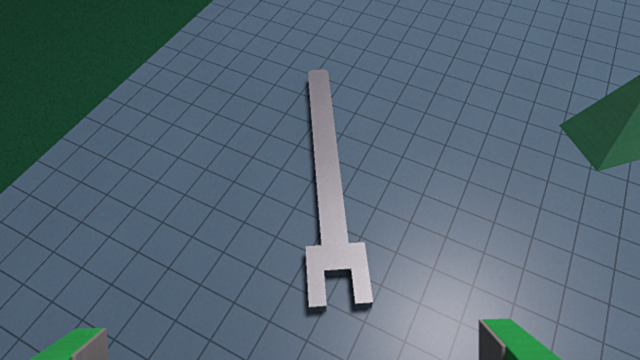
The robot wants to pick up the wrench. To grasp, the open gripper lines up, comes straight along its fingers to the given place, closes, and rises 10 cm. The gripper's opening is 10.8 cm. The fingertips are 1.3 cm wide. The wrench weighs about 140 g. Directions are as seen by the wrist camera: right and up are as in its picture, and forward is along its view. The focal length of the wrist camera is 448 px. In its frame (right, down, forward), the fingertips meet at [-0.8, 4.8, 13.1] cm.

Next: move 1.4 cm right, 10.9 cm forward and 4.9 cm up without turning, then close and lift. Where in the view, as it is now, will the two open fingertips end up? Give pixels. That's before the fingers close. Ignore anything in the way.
[230, 180] and [432, 175]

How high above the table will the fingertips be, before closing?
0.9 cm

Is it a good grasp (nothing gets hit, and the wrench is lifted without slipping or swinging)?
Yes
